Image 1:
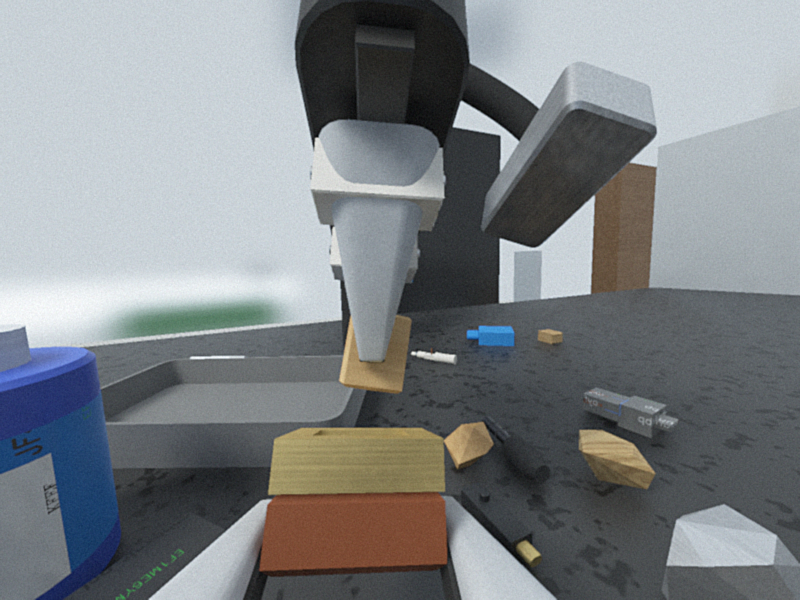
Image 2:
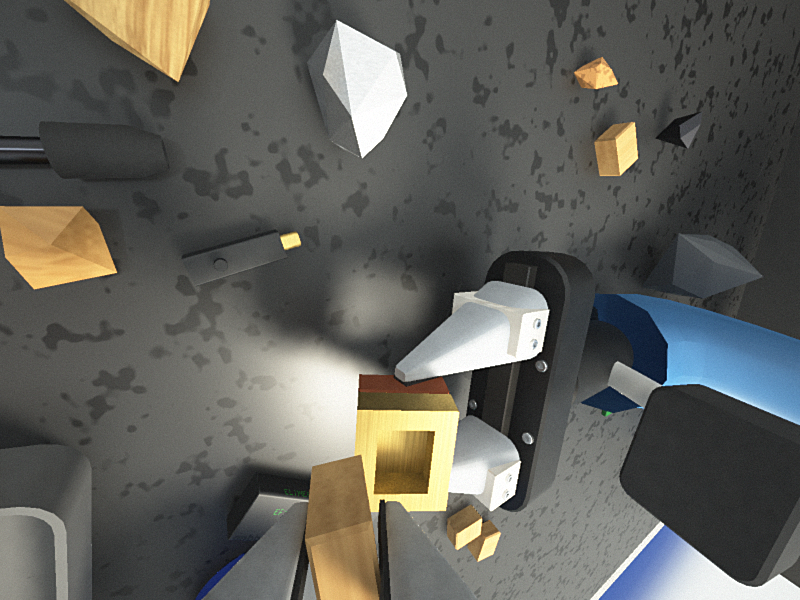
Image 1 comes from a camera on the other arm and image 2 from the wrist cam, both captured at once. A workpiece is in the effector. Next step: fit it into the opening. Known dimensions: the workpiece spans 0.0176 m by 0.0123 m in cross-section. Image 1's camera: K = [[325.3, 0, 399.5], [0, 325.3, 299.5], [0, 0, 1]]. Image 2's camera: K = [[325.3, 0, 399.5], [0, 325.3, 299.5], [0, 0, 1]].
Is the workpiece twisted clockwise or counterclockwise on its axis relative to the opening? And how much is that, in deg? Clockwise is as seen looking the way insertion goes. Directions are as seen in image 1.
Counterclockwise, 11 degrees
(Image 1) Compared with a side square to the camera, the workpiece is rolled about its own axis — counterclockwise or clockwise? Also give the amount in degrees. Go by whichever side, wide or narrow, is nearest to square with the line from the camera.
Counterclockwise, 12 degrees
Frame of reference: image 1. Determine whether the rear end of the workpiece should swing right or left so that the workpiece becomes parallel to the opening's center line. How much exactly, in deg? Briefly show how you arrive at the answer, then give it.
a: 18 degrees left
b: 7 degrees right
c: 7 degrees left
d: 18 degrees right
Leading end at [369, 388]
10 mm back along its center line: [374, 356]
If it were straight, that would be at [370, 356]
The difference has a component of 3.9 px right
At about 3.14 px/mm, that's 3.9 / 3.14 = 1.2 mm
Its rear end leans asin(1.2 / 10) = 7° that way, so its leading end points left
So: c
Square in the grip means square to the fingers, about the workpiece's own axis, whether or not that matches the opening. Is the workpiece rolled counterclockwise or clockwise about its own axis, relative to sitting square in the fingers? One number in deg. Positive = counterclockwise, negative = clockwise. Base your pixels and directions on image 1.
12
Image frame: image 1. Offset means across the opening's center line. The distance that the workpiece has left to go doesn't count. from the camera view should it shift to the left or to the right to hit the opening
to the left
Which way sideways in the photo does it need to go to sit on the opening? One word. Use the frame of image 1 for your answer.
left
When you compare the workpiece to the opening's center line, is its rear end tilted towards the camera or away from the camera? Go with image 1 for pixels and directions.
Towards
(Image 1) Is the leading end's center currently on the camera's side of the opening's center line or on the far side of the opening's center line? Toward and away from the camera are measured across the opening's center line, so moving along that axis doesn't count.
Far side
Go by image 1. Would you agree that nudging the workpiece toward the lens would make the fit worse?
No
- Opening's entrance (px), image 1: [361, 432]
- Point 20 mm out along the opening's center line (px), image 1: [365, 352]
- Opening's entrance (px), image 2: [403, 463]
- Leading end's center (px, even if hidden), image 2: [342, 489]
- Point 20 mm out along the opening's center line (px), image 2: [413, 523]
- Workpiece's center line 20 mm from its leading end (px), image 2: [345, 557]
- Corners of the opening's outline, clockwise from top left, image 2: [378, 430], [435, 430], [427, 493], [373, 494]
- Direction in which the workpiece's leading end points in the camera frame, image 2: [-0.20, -0.11, 0.97]
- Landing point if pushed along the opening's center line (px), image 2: [345, 458]
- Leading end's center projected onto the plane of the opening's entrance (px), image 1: [367, 427]
